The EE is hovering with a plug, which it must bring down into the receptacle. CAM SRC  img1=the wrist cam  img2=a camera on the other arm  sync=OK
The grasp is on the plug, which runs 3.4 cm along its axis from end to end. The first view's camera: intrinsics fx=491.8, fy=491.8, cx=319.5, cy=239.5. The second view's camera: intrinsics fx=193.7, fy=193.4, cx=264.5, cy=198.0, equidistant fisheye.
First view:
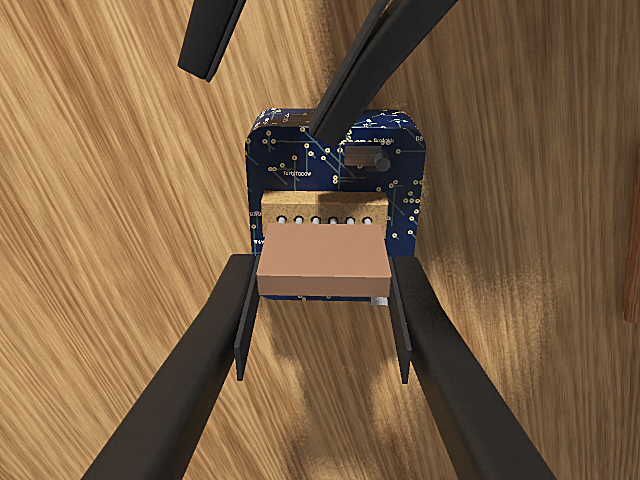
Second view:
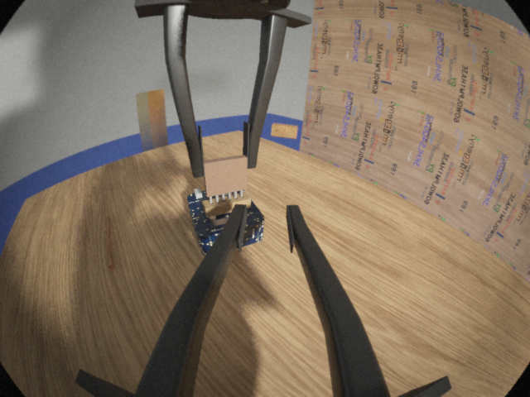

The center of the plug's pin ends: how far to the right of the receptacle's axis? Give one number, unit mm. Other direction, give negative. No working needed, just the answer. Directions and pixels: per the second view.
-0.1

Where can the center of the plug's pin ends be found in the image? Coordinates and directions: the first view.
(324, 221)

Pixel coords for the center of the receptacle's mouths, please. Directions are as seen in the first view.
(324, 221)

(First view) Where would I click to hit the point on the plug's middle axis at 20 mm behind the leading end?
(324, 255)

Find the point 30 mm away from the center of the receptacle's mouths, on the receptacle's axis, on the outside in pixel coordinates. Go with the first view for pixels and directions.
(323, 276)

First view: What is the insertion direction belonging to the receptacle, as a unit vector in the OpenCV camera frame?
[0.02, -0.48, 0.88]

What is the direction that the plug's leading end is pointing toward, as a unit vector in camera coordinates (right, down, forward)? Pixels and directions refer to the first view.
[0.02, -0.48, 0.88]

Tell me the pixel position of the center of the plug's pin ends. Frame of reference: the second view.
(226, 199)

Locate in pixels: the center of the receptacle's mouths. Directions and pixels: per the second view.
(226, 199)

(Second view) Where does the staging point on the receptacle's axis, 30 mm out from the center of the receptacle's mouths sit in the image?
(225, 164)

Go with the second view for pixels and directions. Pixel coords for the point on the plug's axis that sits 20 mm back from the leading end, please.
(225, 177)

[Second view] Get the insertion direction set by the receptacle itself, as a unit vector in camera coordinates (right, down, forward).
[-0.06, 0.84, 0.54]

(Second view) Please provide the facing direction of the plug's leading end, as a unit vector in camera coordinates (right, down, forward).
[-0.07, 0.84, 0.54]

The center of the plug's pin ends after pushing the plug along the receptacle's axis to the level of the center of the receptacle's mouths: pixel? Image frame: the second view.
(226, 199)

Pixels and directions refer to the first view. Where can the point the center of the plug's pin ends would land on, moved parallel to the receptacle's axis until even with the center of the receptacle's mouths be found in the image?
(324, 220)
